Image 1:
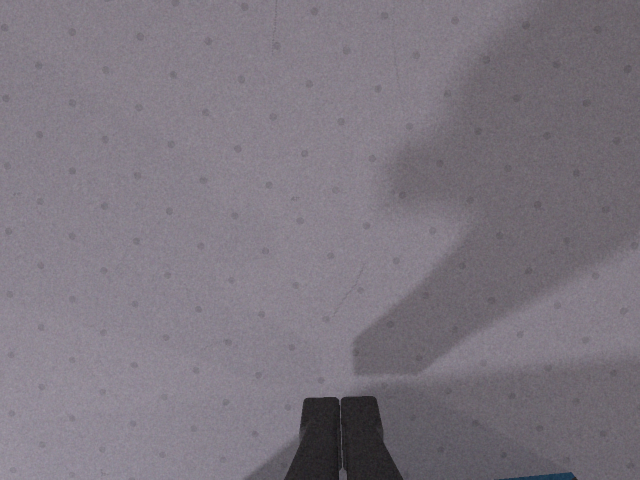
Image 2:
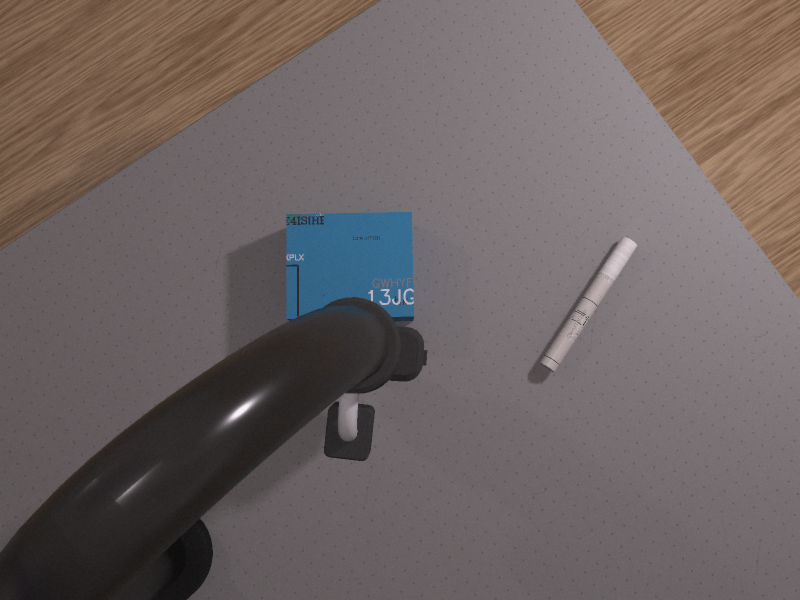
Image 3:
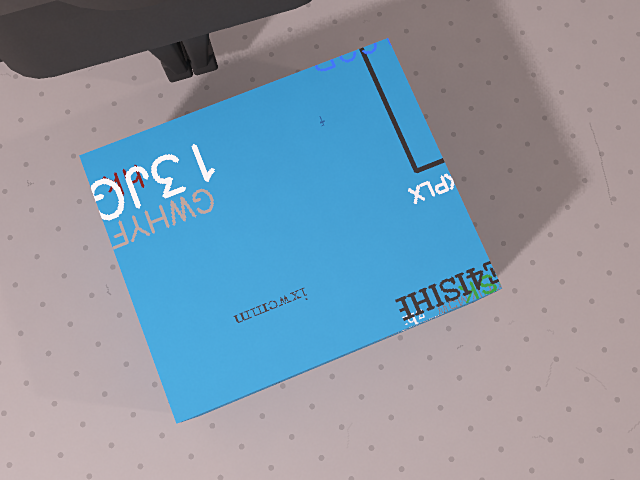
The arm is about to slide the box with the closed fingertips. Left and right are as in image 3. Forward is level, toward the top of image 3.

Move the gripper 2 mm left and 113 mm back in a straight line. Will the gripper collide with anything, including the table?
Yes
